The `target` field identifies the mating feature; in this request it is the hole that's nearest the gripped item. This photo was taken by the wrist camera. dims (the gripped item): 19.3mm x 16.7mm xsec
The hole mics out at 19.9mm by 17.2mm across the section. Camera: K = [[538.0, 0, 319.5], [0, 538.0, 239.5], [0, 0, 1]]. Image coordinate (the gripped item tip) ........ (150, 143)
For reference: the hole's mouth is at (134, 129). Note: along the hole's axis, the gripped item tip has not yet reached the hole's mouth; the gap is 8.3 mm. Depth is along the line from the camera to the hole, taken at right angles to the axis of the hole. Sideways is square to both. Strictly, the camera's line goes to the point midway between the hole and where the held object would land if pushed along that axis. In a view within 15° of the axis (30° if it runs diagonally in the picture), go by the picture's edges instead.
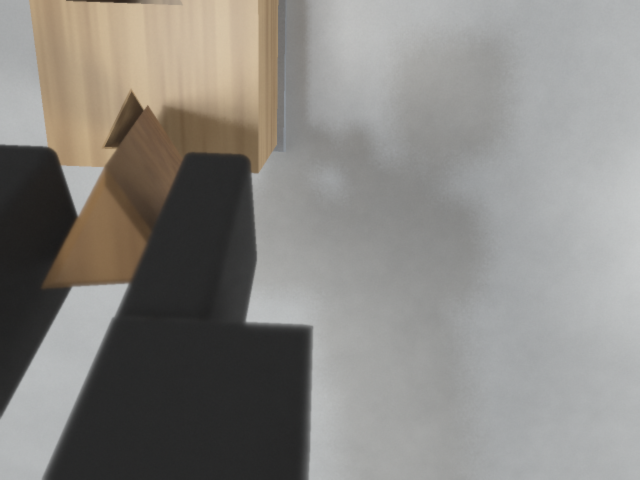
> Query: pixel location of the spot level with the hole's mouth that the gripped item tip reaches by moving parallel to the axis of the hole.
(159, 139)
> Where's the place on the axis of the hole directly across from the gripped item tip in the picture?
(124, 133)
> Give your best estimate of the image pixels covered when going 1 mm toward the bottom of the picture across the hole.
3.4
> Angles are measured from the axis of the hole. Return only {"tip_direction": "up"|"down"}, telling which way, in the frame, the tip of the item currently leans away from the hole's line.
{"tip_direction": "up"}
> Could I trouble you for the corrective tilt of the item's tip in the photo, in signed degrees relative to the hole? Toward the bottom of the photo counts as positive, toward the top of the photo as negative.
+6°
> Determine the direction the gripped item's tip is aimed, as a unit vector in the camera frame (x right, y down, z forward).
[-0.23, -0.32, 0.92]
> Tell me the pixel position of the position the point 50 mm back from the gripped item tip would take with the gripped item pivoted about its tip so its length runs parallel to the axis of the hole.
(72, 180)
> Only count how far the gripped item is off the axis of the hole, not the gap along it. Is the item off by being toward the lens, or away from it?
Toward the lens, 6 mm.
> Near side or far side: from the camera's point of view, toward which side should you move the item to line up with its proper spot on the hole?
Far side
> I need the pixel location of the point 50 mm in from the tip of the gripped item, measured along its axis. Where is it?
(137, 179)
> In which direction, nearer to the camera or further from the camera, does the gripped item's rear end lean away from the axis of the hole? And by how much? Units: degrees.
Nearer, 14°
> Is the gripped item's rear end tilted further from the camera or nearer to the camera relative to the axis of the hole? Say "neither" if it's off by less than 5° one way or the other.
Nearer
